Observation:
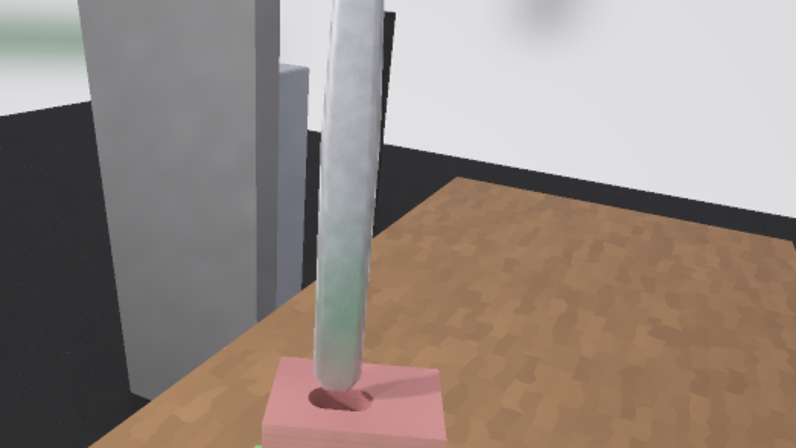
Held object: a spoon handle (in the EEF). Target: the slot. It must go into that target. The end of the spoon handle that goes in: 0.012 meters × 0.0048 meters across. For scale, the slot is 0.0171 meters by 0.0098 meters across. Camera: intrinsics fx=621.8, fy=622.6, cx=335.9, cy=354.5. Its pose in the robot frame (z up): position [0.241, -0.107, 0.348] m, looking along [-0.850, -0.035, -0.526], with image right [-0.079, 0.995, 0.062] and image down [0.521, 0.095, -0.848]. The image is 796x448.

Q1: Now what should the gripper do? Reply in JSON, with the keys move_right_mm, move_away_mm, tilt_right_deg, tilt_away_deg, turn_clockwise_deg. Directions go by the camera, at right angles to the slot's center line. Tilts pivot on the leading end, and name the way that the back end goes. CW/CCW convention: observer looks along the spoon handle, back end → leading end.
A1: {"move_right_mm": 1.4, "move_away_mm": 1.0, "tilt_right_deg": 0, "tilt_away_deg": 0, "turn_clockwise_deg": 0}
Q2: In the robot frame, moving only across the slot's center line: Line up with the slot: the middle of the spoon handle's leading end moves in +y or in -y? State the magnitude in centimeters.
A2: +y, 0.13 cm
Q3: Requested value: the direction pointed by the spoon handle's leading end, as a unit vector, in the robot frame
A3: [0.00, 0.02, -1.00]
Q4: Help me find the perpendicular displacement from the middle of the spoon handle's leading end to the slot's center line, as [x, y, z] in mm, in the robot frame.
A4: [-1.1, 1.3, 0.0]
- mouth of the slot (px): [341, 398]
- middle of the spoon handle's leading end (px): [336, 387]
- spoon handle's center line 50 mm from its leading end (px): [347, 194]
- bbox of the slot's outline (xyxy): [308, 386, 373, 411]
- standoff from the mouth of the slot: 0.41 cm
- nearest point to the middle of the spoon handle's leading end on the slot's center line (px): [341, 385]
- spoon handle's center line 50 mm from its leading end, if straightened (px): [347, 194]
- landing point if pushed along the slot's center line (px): [335, 400]
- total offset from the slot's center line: 0.17 cm
